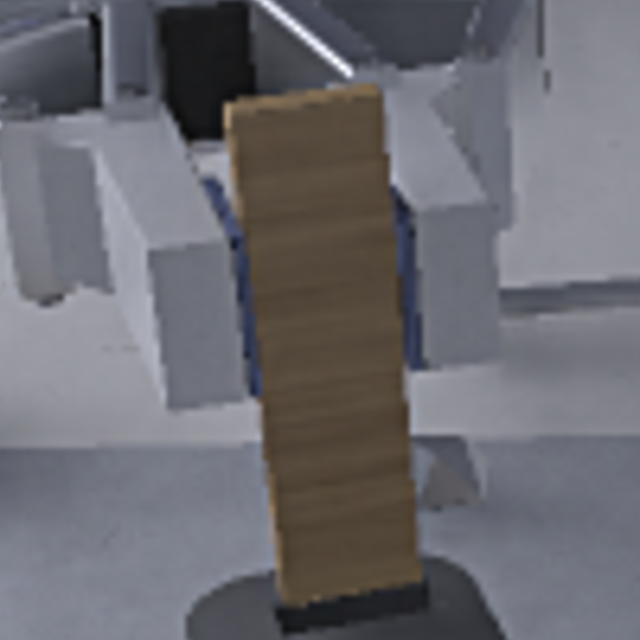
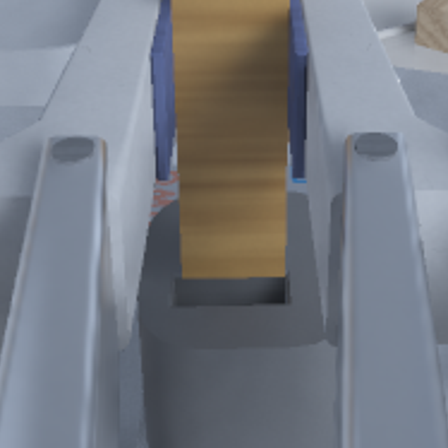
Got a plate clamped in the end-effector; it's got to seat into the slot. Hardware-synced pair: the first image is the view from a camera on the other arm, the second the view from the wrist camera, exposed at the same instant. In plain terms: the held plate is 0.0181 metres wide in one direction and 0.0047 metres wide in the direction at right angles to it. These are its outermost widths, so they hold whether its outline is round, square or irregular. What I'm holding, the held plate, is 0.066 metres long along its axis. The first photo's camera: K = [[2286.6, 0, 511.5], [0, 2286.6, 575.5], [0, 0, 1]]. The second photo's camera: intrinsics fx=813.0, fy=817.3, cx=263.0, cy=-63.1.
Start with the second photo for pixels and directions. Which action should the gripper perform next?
It's lined up and straight, so guide it straight in.
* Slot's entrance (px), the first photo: (357, 606)
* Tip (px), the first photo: (350, 585)
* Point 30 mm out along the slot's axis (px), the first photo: (338, 401)
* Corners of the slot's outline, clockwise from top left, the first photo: (276, 607), (426, 580), (438, 606), (286, 633)
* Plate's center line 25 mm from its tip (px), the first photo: (333, 413)
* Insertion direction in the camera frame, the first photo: [0.04, 0.86, 0.51]
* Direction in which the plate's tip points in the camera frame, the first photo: [0.05, 0.86, 0.51]
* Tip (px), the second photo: (233, 268)
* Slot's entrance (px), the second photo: (229, 288)
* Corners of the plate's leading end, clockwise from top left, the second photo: (183, 260), (283, 258), (285, 277), (182, 279)
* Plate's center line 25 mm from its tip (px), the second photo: (232, 149)
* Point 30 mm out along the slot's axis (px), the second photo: (227, 145)
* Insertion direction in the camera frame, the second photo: [0.00, 0.94, 0.35]
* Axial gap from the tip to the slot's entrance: 3.7 mm
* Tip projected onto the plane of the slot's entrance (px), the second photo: (234, 285)
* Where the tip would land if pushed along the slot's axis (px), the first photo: (352, 610)

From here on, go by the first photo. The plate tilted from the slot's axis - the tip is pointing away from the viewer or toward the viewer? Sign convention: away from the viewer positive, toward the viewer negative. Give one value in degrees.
0
